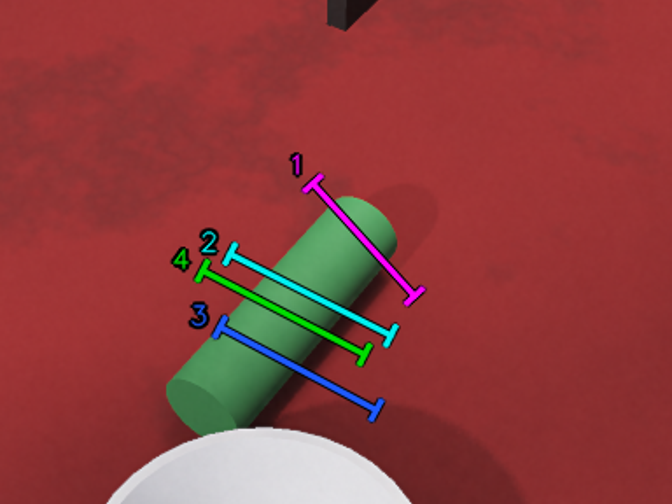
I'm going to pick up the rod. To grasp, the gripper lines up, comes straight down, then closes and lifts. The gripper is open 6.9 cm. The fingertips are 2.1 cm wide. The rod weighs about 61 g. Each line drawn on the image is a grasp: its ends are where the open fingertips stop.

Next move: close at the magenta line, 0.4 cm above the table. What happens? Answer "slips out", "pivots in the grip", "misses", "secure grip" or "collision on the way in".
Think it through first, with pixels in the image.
Open fingertips: [312, 183] and [414, 295]
Way in: clear.
The fingers overlap it by 2.6 cm from their tips.
They meet a corner or a slope.
That's too steep for friction to hold.
Answer: slips out
